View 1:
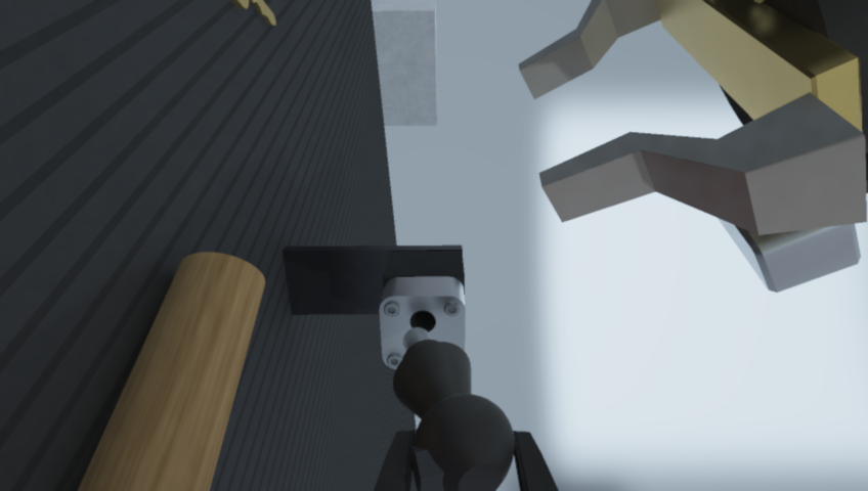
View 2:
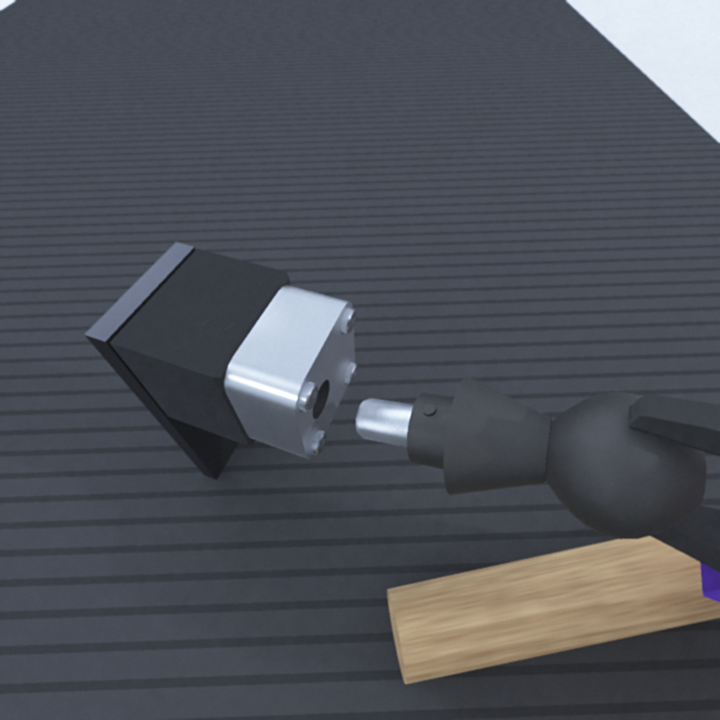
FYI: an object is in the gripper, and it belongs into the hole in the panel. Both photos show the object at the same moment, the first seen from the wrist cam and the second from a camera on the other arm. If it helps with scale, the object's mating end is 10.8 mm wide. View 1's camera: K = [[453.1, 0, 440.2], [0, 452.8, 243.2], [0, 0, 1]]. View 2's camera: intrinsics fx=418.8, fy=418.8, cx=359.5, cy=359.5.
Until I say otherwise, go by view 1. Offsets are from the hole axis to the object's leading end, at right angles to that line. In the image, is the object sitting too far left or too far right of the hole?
Left
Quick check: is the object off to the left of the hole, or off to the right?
It's off to the left.
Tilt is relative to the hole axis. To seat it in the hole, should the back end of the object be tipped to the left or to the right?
left
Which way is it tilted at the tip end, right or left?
left
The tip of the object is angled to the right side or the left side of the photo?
It is angled to the left side.
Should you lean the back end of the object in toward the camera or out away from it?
away
